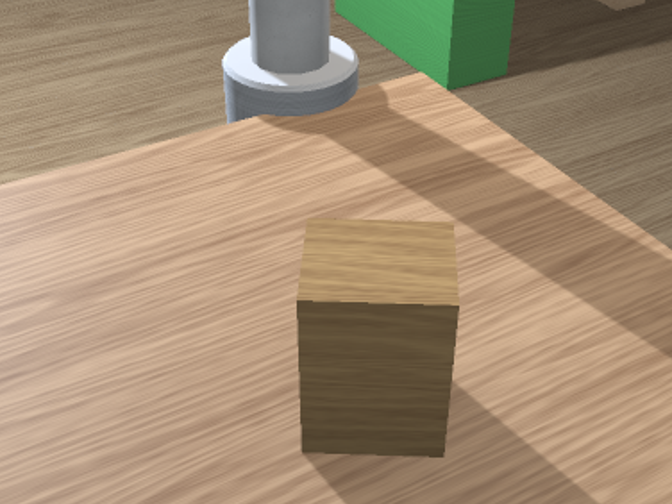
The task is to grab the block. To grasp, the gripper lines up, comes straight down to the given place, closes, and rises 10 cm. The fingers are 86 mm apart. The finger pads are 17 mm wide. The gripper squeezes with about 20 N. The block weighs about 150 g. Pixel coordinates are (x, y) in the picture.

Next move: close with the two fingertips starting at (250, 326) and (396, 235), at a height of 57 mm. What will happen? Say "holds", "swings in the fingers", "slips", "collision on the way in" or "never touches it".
slips
